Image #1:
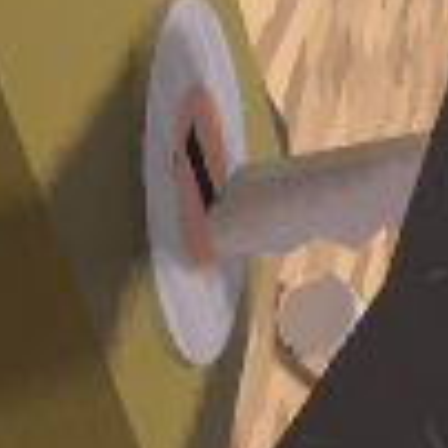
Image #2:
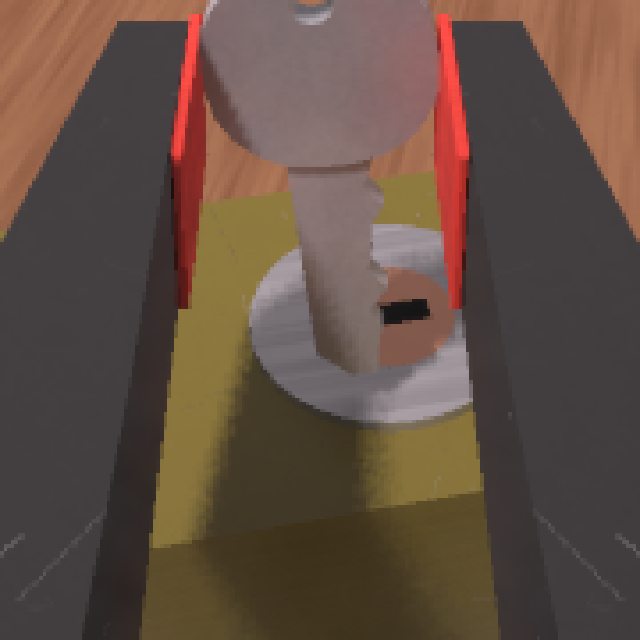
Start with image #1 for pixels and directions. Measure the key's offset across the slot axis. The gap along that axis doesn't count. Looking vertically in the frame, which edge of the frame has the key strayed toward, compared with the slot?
The bottom edge
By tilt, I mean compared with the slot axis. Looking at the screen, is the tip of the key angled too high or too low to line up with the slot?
Too low
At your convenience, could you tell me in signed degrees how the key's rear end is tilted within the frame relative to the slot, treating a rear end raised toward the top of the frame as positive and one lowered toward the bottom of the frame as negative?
+5°
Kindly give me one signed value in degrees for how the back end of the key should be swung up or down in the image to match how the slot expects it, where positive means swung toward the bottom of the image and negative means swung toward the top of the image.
+5°
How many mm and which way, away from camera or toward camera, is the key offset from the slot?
10.2 mm toward the camera.
